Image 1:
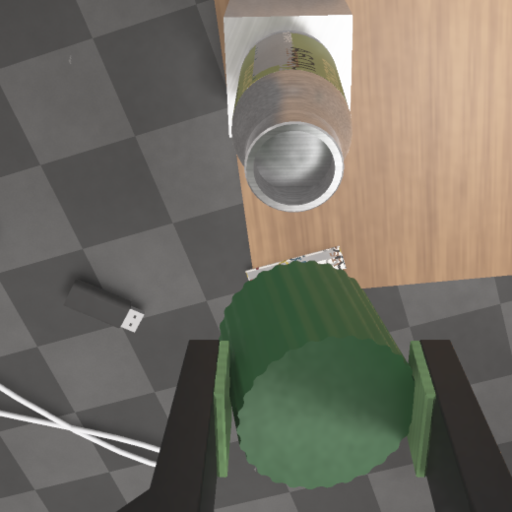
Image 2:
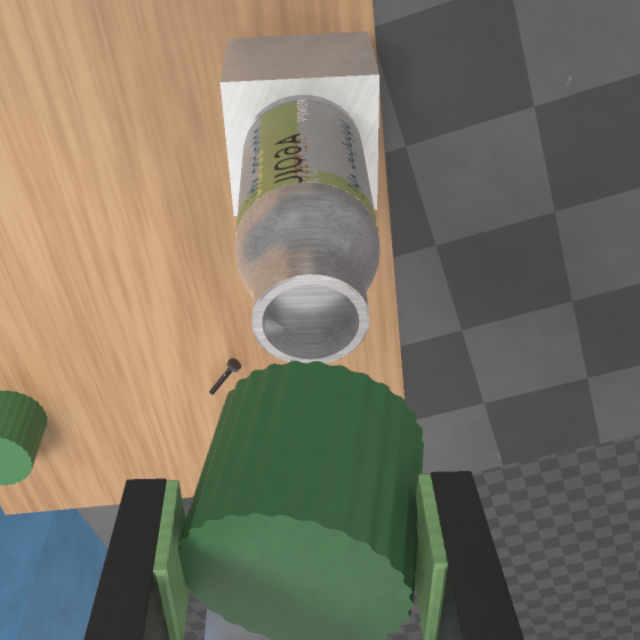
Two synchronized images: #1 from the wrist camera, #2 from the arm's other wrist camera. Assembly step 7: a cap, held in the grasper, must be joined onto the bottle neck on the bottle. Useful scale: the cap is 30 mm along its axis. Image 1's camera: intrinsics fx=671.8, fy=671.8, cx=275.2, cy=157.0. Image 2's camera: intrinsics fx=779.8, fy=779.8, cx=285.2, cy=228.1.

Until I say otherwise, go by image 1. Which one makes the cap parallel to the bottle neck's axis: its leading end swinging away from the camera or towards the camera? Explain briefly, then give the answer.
Leading end at (296, 329)
20 mm back along its center line: (317, 383)
If it were straight, that would be at (298, 388)
The difference has a component of 3.0 px towards the camera
At about 3.66 px/mm, that's 3.0 / 3.66 = 0.8 mm
Its back end leans asin(0.8 / 20) = 2° that way, so its leading end points away from the camera
Final answer: towards

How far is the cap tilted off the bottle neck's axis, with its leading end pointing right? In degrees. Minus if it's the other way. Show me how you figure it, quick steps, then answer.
Leading end at (296, 329)
20 mm back along its center line: (317, 383)
If it were straight, that would be at (298, 388)
The difference has a component of 18.6 px right
At about 4.68 px/mm, that's 18.6 / 4.68 = 4.0 mm
Its back end leans asin(4.0 / 20) = 12° that way, so its leading end points left
Final answer: -12

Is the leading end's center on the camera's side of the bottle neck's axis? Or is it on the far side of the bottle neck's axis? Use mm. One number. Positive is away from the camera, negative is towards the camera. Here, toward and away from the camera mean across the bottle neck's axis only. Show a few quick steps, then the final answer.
Image 1: leading end at (296, 329), bottle neck at (294, 169)
Image 2: leading end at (321, 432), bottle neck at (310, 323)
Let g be the gap along the axis, d the offset away from image 1's camera, and s the offset to the right in image 1
s ≈ -1.7 mm
In image 1 it looks 38.6 mm out along the axis: 0.41 g + 0.91 d + 0.01 s = 38.6
In image 2 it looks 20.1 mm out along the axis: 0.65 g - 0.76 d + 0.03 s = 20.1
Solving: g = 52.8 mm, d = 18.6 mm
Final answer: 18.6

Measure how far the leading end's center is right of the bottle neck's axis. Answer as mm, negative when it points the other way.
-1.7
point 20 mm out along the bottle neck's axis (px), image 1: (296, 199)
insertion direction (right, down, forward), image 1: [0.00, -0.40, 0.92]
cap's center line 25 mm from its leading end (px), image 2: (296, 556)
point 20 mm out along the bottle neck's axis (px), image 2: (313, 379)
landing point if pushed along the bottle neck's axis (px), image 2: (312, 264)
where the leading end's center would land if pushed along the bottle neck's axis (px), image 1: (291, 223)
